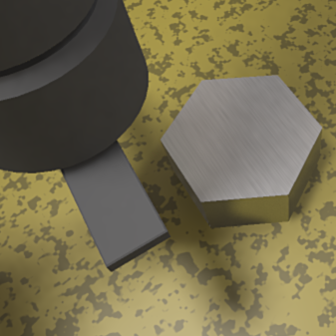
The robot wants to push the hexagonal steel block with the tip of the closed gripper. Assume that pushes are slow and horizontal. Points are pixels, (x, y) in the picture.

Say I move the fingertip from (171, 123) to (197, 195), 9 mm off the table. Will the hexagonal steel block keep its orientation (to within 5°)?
No
